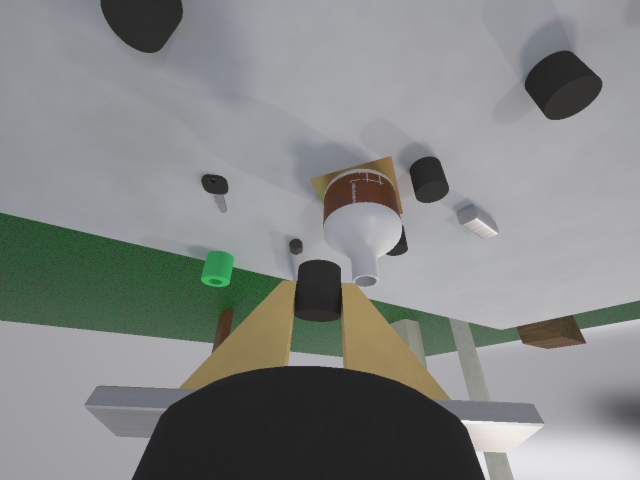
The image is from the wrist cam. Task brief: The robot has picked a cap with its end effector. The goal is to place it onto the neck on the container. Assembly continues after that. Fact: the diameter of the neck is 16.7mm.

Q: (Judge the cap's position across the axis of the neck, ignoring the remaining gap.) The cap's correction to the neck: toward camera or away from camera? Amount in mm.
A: Away from camera, 36.1 mm.
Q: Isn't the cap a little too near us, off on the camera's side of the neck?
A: Yes
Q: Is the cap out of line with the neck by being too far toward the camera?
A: Yes
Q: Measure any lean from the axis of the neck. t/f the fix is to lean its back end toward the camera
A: true
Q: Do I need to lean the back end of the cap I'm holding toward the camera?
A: Yes.
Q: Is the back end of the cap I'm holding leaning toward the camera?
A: No.
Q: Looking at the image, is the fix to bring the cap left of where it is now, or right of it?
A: The fix is to bring it right.
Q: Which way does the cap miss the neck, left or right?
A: left
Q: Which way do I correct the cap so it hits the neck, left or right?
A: right
